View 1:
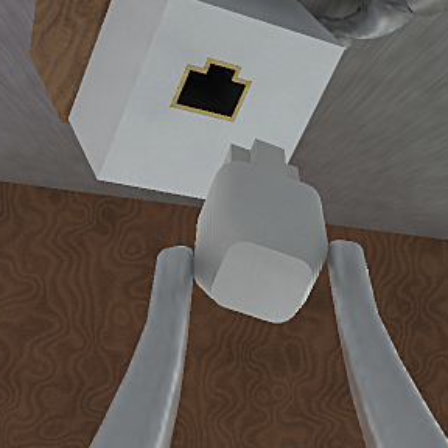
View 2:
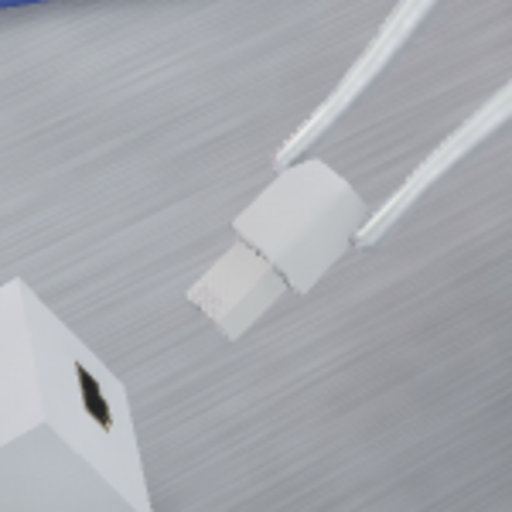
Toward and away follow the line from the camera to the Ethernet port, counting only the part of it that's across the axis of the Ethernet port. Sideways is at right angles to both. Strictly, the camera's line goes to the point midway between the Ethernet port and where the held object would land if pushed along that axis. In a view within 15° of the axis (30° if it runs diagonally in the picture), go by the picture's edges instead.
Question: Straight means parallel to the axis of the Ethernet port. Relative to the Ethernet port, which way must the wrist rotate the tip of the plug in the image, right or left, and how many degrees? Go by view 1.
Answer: Left, 13 degrees

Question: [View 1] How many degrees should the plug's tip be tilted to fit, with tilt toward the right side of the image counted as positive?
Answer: -13°

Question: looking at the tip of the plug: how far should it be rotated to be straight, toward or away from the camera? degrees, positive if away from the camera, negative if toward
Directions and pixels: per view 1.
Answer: -20°

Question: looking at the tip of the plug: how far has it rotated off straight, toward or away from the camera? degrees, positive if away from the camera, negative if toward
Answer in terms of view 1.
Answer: +20°

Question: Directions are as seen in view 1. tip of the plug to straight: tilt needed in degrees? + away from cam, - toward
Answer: -20°

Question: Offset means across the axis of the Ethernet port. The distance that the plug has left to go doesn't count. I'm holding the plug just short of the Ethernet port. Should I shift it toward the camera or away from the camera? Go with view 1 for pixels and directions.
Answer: I should shift it away from the camera.

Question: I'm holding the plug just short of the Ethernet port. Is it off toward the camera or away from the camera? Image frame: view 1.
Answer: It's off toward the camera.

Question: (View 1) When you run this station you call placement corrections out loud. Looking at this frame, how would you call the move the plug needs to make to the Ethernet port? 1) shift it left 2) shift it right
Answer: 2

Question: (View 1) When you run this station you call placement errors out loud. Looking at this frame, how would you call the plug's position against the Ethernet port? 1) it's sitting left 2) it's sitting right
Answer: 1

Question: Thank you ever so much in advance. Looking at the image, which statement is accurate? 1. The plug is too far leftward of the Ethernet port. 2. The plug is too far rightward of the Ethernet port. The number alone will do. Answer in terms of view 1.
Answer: 1
